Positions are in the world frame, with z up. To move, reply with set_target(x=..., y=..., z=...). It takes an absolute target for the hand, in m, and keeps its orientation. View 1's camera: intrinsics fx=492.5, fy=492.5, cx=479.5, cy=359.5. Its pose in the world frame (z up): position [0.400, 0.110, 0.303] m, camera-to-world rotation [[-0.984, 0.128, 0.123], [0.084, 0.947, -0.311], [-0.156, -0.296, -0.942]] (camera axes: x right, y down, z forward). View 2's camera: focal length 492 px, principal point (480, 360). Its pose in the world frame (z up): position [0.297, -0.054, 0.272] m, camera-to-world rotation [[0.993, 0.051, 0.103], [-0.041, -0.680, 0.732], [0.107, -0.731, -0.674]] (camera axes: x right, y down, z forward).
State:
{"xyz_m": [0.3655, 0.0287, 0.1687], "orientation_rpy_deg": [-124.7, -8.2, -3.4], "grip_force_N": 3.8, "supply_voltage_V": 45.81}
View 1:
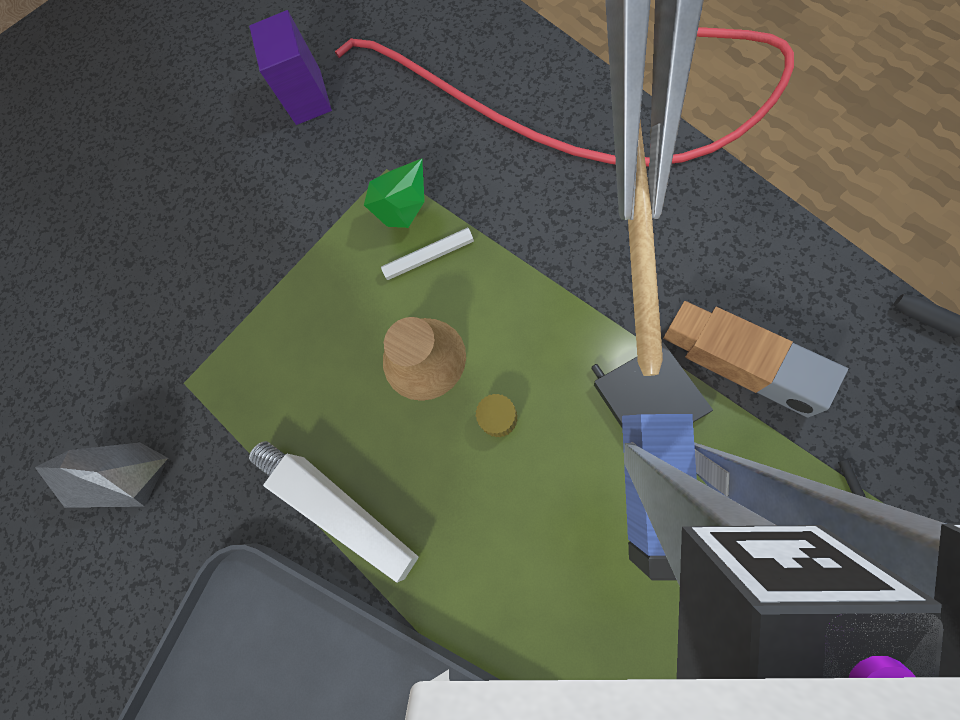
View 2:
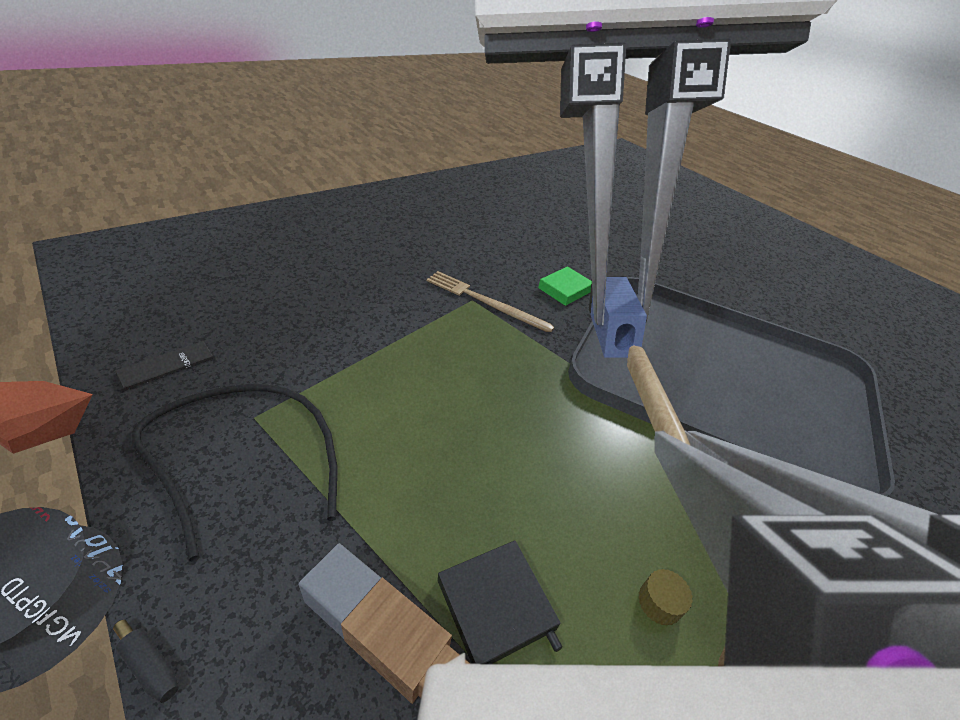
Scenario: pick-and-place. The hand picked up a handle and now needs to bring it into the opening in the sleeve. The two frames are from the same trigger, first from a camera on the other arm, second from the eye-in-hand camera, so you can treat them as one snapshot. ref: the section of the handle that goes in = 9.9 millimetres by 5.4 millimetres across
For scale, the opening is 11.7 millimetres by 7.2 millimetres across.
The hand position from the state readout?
[0.3655, 0.0287, 0.1687]

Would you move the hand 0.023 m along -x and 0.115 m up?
set_target(x=0.3425, y=0.0287, z=0.2837)
